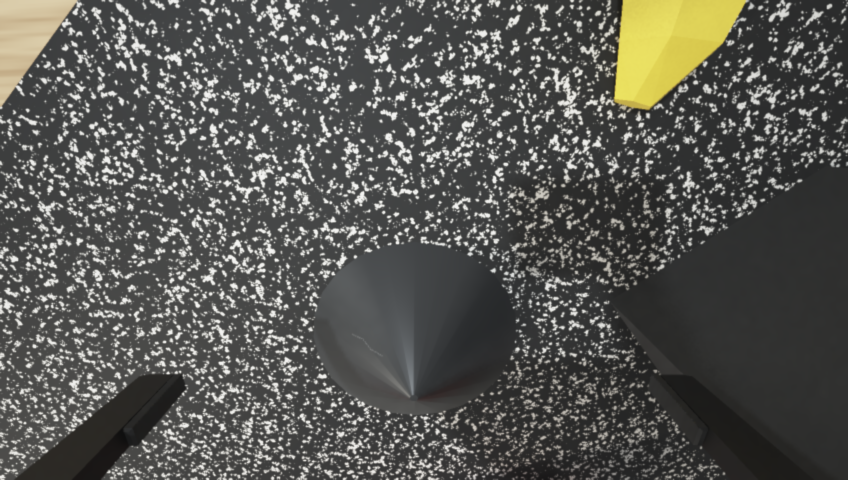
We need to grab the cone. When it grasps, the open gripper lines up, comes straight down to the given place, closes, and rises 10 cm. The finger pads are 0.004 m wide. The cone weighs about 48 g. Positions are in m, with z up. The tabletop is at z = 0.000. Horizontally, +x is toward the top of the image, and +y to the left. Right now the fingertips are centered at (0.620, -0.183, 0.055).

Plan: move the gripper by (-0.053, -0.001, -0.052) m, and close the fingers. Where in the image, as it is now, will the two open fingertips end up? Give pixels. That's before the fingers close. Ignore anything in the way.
(299, 392) and (546, 392)

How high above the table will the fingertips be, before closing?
0.003 m

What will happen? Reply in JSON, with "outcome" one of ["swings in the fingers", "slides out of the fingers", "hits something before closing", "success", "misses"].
{"outcome": "slides out of the fingers"}
